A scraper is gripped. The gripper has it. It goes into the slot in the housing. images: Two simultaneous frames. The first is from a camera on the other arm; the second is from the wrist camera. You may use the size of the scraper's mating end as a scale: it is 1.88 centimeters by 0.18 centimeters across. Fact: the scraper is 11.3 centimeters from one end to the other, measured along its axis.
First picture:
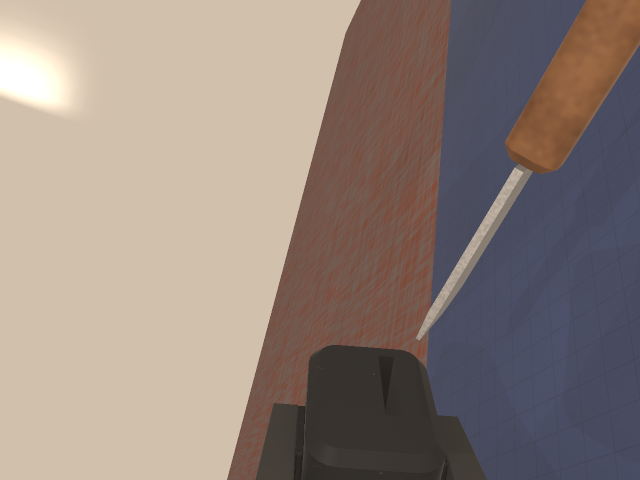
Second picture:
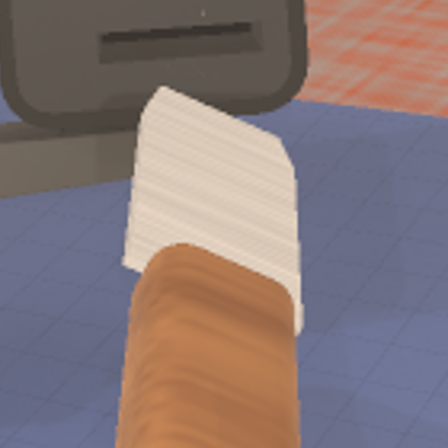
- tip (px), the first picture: [429, 325]
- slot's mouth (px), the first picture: [390, 384]
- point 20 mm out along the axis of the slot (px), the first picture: [402, 309]
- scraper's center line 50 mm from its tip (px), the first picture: [550, 126]
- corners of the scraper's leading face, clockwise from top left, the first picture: [439, 311], [442, 313], [419, 340], [415, 338]
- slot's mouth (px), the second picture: [180, 42]
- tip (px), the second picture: [218, 114]
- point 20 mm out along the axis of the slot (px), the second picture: [184, 60]
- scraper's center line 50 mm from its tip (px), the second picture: [211, 335]
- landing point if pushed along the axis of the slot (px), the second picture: [213, 98]
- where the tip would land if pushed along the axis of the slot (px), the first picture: [420, 376]
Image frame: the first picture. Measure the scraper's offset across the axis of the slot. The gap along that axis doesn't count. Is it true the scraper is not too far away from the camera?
No
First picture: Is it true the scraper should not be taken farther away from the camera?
Yes
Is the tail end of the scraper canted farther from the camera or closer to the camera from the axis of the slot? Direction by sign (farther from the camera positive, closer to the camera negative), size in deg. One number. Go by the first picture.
-1
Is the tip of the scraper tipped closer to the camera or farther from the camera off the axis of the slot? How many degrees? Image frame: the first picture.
farther, 1°
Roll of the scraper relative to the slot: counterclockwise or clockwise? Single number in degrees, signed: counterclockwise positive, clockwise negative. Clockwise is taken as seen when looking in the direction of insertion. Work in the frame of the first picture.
-30
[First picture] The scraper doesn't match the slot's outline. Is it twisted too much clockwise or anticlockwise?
clockwise
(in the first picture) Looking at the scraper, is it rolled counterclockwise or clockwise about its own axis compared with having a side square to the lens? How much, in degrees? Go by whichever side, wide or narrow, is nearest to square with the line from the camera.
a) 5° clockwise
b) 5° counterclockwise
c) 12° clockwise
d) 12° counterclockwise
a
